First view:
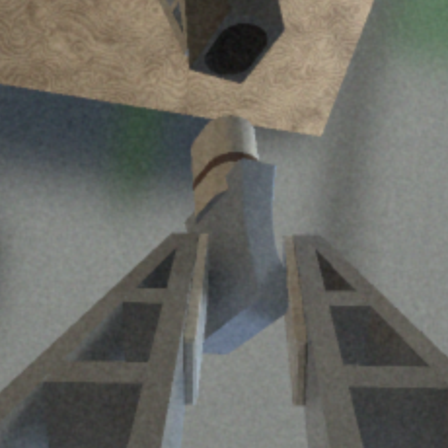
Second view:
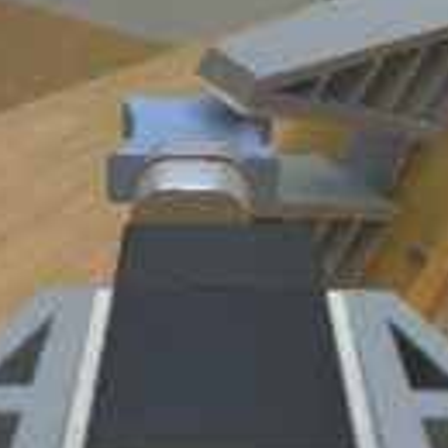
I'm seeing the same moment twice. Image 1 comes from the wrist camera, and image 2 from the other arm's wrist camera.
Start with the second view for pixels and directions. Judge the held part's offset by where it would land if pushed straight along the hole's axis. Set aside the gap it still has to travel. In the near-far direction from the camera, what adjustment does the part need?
Move it nearer the camera.
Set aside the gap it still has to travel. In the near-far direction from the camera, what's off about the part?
It's too far from the camera.
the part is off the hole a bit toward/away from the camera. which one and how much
away, 4 mm
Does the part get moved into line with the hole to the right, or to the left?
right
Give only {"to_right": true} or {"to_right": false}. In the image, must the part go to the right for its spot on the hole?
{"to_right": true}
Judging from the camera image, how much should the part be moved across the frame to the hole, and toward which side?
4 mm toward the right
